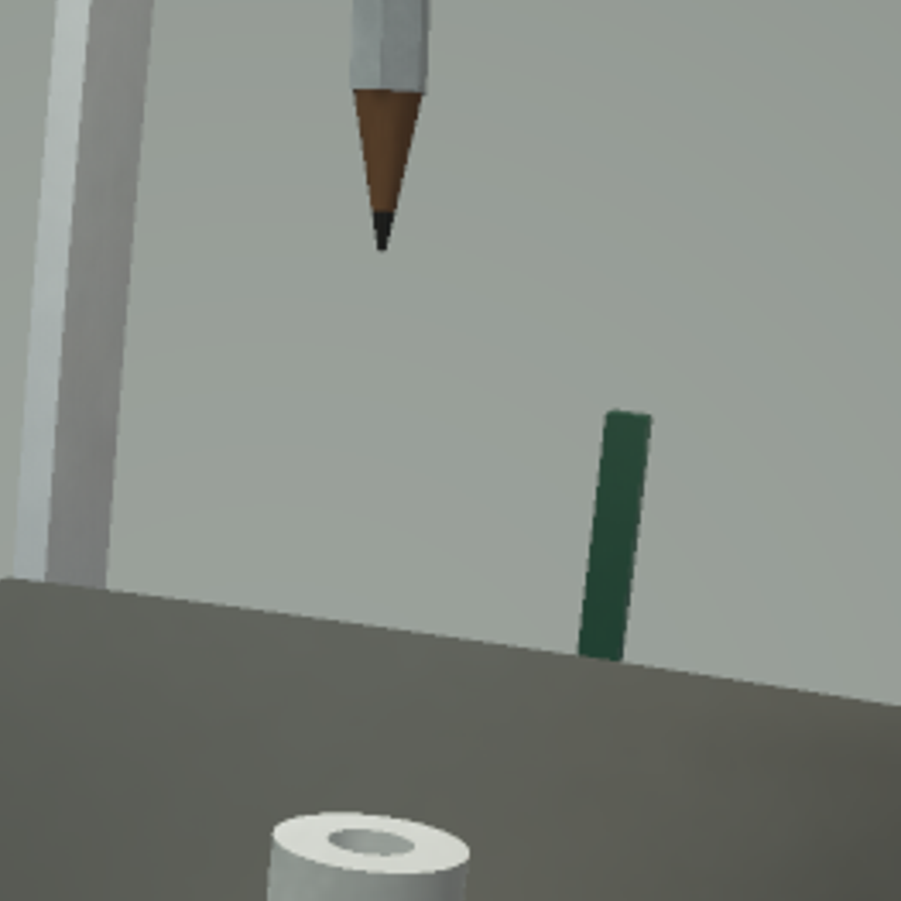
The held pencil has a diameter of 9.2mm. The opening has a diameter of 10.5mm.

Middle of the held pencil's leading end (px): (381, 251)
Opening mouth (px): (371, 842)
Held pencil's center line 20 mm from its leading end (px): (388, 78)
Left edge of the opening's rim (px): (327, 837)
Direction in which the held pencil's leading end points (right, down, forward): [-0.03, 0.95, 0.30]
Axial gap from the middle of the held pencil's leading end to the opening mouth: 69.0 mm
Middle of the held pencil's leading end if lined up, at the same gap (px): (431, 256)
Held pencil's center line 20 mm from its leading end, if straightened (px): (398, 79)
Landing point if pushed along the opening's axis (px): (324, 832)
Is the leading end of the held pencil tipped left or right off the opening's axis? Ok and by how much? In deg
Right, 3°
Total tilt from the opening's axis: 3°
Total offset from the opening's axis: 6.0 mm
